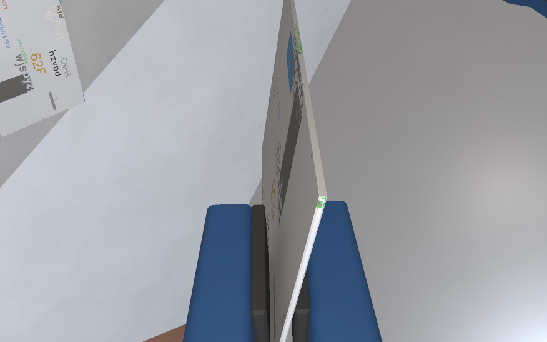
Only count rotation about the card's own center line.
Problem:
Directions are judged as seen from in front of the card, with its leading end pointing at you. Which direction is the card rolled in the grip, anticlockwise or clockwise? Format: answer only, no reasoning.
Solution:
Anticlockwise
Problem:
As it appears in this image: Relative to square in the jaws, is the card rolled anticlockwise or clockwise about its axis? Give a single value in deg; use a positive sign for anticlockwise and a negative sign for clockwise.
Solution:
-10
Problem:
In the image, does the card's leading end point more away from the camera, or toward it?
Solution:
Away
